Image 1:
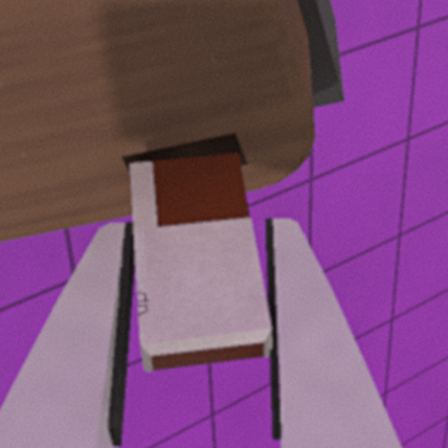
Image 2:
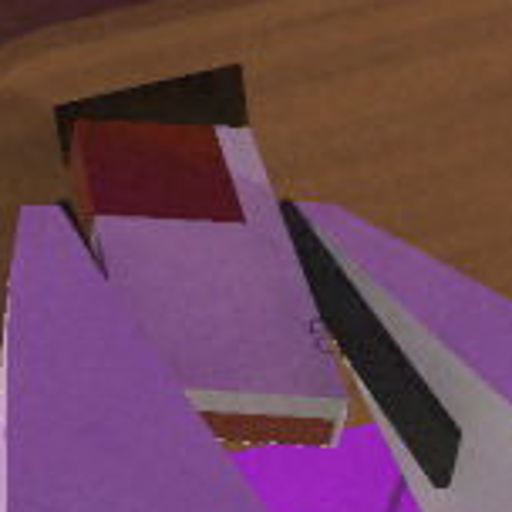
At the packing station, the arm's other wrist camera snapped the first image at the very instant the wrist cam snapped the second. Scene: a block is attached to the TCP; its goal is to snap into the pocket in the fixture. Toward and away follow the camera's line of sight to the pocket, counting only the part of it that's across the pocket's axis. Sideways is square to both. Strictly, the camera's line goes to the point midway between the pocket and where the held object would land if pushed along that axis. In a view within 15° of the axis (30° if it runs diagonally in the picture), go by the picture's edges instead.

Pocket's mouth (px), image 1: (185, 160)
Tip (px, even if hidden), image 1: (185, 167)
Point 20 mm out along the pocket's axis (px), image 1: (180, 274)
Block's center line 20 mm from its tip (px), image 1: (197, 269)
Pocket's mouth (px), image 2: (151, 115)
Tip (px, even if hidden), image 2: (155, 139)
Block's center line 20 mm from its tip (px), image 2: (198, 291)
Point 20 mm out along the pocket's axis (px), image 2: (228, 238)
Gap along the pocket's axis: 2.4 mm
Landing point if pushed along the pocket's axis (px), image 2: (147, 126)
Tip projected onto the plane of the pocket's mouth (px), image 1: (185, 155)

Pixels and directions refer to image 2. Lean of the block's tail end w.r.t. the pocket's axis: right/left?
Left

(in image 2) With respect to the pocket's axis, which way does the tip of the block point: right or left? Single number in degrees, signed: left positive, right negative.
-9

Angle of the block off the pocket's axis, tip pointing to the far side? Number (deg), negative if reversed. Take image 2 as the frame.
-2

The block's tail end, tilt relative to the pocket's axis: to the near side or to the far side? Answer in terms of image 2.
Far side

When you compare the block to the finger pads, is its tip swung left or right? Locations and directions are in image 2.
Right

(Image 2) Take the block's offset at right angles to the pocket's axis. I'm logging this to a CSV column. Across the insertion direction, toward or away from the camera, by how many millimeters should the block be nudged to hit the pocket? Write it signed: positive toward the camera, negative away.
0.8

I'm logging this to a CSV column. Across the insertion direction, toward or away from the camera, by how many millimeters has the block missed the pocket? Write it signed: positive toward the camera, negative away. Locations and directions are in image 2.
-0.8

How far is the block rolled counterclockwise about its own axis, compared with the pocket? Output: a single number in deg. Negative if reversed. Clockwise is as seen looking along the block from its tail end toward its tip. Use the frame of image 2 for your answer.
-14

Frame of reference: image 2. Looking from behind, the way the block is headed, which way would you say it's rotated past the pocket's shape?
Clockwise.
